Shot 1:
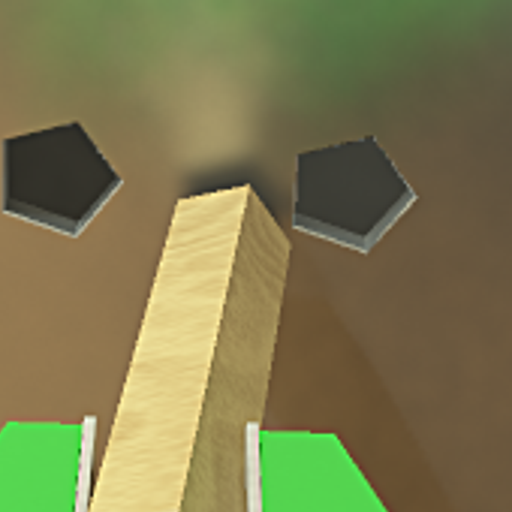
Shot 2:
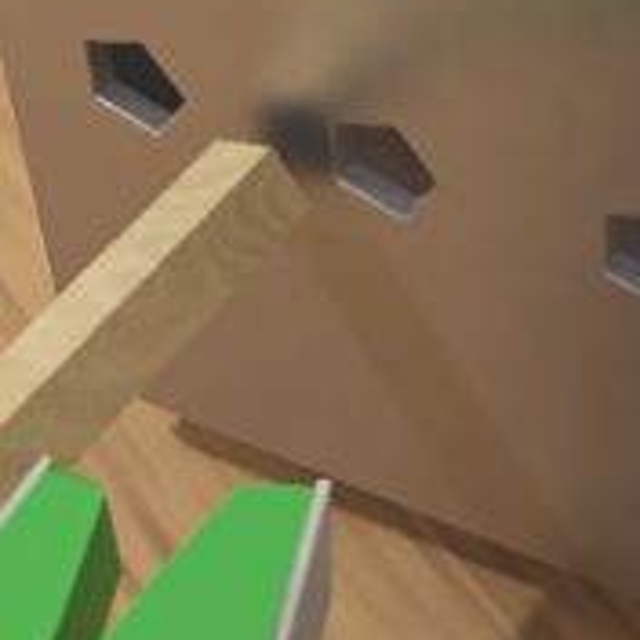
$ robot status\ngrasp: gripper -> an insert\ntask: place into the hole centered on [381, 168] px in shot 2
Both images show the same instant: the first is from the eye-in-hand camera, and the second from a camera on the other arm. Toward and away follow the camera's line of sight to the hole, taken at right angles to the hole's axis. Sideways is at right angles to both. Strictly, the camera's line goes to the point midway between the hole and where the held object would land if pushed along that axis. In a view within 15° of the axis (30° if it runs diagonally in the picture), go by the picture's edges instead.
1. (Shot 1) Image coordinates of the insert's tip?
x=228, y=236

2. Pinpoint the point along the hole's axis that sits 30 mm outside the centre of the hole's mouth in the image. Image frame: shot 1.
x=357, y=333

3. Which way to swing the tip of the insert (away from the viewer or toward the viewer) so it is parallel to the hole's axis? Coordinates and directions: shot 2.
away

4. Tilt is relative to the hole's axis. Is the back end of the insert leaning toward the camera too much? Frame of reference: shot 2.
No

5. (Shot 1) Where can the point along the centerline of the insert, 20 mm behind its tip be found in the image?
x=206, y=330

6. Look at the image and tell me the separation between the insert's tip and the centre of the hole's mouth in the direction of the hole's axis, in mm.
4

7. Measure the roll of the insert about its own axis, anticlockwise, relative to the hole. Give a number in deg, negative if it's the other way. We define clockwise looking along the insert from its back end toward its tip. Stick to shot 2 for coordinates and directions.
0

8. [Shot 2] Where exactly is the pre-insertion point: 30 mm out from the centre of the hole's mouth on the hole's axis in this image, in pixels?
x=224, y=369

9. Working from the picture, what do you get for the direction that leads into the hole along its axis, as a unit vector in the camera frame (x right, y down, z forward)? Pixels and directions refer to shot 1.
[0.07, -0.28, 0.96]

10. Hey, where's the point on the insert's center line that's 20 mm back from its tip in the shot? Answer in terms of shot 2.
x=144, y=305

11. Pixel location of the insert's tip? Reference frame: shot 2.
x=263, y=181

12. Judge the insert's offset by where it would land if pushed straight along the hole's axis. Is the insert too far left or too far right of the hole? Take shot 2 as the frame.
left

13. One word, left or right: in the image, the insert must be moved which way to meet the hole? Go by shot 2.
right

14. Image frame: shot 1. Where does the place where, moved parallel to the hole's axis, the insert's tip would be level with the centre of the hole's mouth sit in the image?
x=229, y=221

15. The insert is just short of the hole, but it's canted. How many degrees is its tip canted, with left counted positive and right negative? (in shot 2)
-3°

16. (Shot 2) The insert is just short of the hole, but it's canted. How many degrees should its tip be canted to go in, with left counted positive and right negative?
+3°

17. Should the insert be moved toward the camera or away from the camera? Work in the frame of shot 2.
toward the camera

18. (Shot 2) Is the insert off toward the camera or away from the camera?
away from the camera

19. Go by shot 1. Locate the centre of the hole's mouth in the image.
x=349, y=194

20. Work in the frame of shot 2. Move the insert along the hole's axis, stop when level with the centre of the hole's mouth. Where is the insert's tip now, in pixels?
x=281, y=160

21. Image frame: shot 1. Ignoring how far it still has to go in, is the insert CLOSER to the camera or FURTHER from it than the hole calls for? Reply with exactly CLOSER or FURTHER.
FURTHER

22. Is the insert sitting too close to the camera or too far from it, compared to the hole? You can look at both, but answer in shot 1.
Too far
